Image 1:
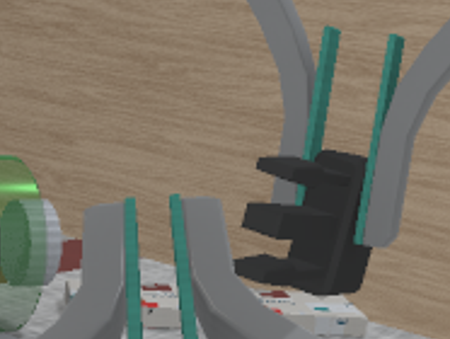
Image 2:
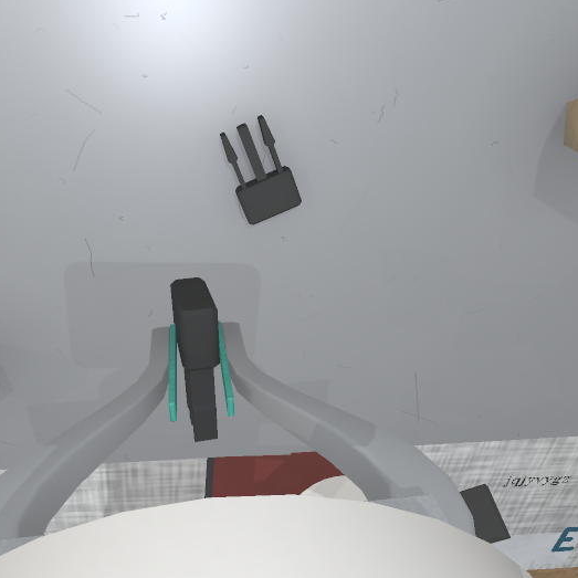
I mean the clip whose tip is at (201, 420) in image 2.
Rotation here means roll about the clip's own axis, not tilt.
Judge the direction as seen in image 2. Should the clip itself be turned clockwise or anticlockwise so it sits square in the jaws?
Clockwise
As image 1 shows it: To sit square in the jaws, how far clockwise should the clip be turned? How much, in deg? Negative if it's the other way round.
-6
